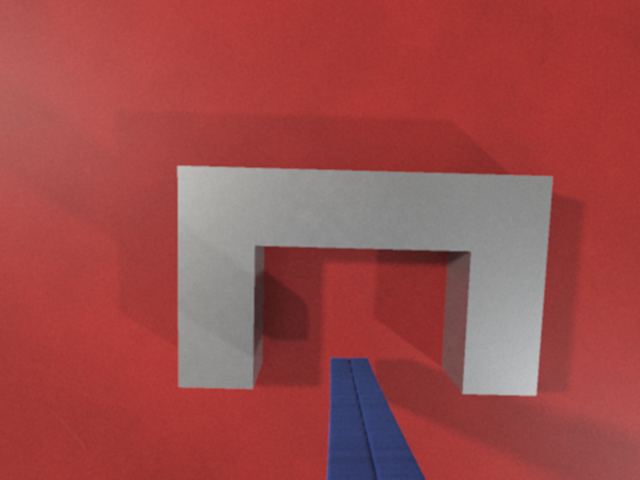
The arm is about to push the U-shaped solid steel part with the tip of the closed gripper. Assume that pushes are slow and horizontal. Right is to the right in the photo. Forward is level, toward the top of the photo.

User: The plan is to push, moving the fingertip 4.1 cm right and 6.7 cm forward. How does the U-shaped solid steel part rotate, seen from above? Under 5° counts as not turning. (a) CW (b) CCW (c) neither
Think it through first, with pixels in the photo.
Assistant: The push goes from (348, 376) to (472, 183).
In the photo, it goes mostly up.
The center of mass is at (359, 256).
The push's line passes right of the center of mass.
Pushing up, right of the center of mass, turns it counterclockwise.
Answer: b

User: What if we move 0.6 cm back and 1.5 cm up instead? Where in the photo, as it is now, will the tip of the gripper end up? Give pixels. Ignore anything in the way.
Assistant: (352, 416)

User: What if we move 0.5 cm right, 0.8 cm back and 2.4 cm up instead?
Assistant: (374, 441)

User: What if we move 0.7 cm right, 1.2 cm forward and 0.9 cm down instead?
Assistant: (365, 335)
